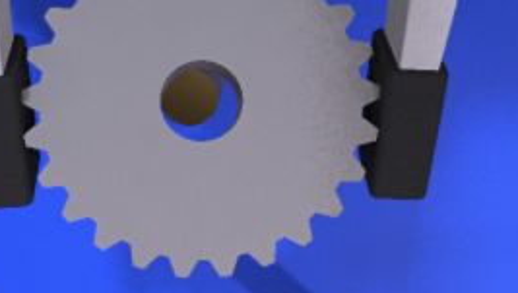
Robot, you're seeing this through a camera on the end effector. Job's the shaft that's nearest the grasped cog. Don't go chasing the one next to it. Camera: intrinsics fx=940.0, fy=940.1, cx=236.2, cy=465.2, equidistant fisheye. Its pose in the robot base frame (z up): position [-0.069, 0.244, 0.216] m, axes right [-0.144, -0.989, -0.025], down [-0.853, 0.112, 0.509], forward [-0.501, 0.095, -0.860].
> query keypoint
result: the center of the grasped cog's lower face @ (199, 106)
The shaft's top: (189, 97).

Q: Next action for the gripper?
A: Tilt the grasped cog's back end 5° left and 12° down in the image, pivoting on its leading end. Shift the grasped cog 2.2 mm left. Then slide it straight on.
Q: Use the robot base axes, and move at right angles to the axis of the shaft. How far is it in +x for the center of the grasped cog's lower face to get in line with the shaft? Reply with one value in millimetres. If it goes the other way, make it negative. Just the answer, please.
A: 0.3
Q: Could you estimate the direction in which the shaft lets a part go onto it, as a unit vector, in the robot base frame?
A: [0.00, 0.00, -1.00]
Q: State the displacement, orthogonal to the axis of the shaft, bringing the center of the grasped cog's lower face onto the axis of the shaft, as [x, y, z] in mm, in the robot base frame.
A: [0.3, 2.2, 0.0]
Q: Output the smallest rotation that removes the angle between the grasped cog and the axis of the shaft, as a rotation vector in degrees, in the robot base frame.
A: [-7, -11, 0]
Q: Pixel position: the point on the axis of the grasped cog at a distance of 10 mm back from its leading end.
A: (200, 102)
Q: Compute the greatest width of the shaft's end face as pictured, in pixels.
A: 59 px
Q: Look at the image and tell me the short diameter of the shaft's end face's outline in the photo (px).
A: 57 px
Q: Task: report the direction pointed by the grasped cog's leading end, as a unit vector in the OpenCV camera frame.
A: [-0.06, -0.32, 0.95]
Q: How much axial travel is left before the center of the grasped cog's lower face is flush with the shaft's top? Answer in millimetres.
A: Unclear from nearly end-on: roughly 7 to 23 mm. A side view would settle it.
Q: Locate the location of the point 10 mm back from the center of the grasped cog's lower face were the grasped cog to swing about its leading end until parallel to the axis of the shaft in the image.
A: (194, 116)
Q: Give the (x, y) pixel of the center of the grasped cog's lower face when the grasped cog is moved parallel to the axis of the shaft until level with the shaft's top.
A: (202, 97)
